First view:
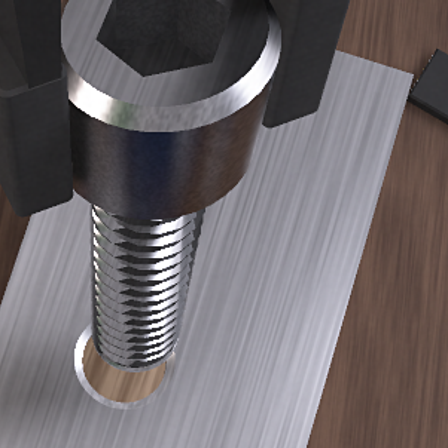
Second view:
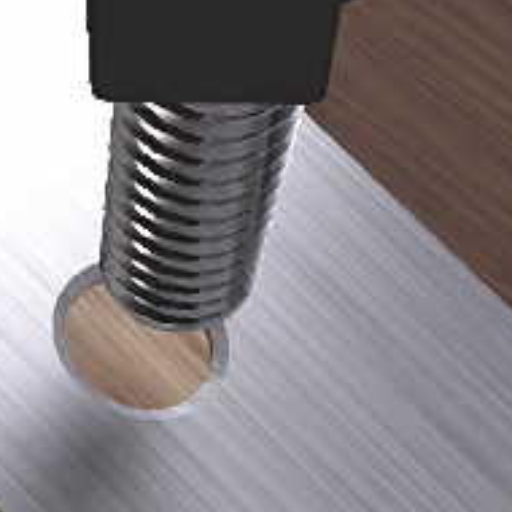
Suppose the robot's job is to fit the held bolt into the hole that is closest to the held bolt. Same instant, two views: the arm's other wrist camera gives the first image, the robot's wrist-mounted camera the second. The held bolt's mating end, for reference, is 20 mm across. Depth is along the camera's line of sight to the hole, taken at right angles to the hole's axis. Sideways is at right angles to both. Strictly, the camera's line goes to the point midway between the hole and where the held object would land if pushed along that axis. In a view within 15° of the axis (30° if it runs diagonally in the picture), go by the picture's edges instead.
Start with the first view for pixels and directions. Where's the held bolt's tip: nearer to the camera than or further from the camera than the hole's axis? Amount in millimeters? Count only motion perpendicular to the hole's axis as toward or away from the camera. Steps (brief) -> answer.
The first view: leading end at (135, 335), hole at (124, 359)
The second view: leading end at (177, 268), hole at (141, 336)
Let g be the gap along the axis, d the offset away from the first view's camera, and s the offset to the right in the first view
s ≈ 0.0 mm
In the first view it looks 5.8 mm out along the axis: 0.35 g + 0.94 d = 5.8
In the second view it looks 9.4 mm out along the axis: 0.59 g + 0.32 d + 0.74 s = 9.4
Solving: g = 15.8 mm, d = 0.3 mm
=> 0.3 mm further

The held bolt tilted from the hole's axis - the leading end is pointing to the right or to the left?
Right

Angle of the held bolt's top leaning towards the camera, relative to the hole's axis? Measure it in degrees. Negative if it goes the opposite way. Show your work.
Leading end at (135, 335)
50 mm back along its center line: (150, 166)
If it were straight, that would be at (183, 220)
The difference has a component of 41.2 px further from the camera
At about 5.88 px/mm, that's 41.2 / 5.88 = 7.0 mm
Its top leans asin(7.0 / 50) = 8° that way, so its leading end points nearer to the camera
=> -8
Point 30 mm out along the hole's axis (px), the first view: (145, 311)
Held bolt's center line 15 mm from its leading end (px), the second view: (191, 190)
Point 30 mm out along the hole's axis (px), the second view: (218, 198)
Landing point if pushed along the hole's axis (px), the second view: (140, 335)
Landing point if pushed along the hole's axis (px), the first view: (125, 359)
